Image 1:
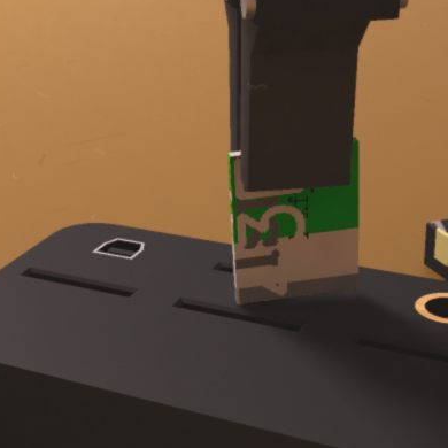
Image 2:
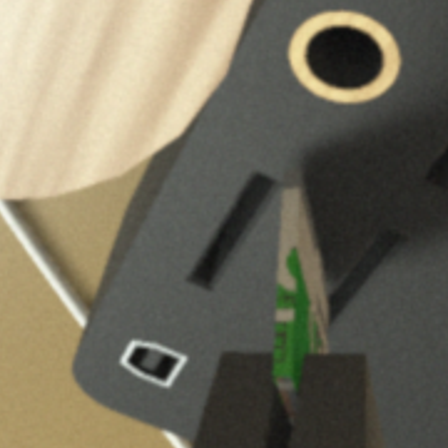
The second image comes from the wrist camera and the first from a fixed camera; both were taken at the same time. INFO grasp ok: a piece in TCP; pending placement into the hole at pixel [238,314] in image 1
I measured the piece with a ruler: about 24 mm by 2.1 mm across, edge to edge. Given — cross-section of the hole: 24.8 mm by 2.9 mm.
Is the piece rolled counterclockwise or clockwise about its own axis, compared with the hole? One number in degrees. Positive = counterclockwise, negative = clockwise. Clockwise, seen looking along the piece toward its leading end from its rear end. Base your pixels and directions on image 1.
34
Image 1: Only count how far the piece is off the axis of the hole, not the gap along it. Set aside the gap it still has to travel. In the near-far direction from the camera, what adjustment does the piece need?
Move it nearer the camera.
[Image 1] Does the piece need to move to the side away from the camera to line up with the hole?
No
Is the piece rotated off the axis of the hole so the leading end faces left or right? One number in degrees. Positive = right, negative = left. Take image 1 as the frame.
2
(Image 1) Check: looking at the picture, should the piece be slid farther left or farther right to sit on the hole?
Farther left
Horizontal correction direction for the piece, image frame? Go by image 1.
left
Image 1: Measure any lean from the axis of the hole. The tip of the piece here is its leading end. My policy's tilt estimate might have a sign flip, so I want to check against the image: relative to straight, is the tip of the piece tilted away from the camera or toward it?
The tip is tilted away from the camera.
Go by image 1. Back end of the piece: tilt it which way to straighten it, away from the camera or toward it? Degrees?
Away from the camera, 6°
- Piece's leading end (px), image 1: (296, 294)
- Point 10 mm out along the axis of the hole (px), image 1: (238, 266)
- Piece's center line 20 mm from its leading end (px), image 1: (294, 204)
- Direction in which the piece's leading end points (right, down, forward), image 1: [0.11, 0.89, 0.45]
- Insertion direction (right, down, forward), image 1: [0.05, 0.93, 0.36]
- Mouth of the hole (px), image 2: (352, 286)
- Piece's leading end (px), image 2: (307, 229)
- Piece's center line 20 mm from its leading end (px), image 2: (303, 349)
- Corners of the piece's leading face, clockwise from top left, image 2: (284, 168), (300, 167), (327, 284), (313, 285)
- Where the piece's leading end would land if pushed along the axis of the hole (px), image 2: (308, 224)
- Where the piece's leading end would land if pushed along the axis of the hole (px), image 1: (296, 299)
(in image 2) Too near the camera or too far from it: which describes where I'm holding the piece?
Too near the camera.
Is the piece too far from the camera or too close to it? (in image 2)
Too close to the camera, by 11 mm.
